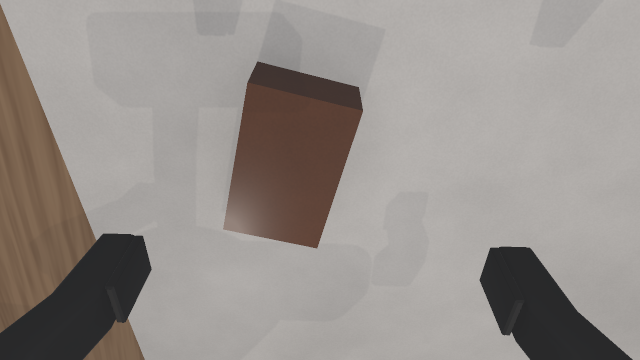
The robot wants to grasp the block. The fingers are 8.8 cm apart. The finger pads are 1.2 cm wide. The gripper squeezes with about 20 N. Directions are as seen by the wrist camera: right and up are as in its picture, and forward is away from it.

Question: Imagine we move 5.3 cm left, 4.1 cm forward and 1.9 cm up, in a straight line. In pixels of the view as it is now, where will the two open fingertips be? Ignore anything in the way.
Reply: [47, 179] and [291, 187]

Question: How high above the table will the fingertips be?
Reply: 0.7 cm

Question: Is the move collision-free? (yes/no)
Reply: no

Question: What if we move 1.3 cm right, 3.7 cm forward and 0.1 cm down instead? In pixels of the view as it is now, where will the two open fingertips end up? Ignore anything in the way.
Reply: [229, 237] and [479, 245]

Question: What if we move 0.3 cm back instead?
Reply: [143, 253] and [488, 264]

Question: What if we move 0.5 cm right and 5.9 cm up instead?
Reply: [167, 25] and [503, 37]
